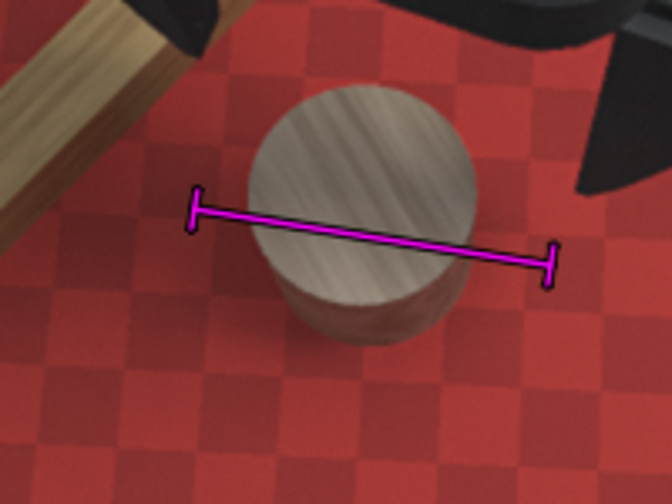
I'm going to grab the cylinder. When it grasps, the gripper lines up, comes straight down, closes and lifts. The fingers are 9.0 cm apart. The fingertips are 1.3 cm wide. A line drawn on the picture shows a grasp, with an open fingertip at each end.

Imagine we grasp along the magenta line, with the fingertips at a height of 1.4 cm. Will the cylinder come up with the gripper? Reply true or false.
true
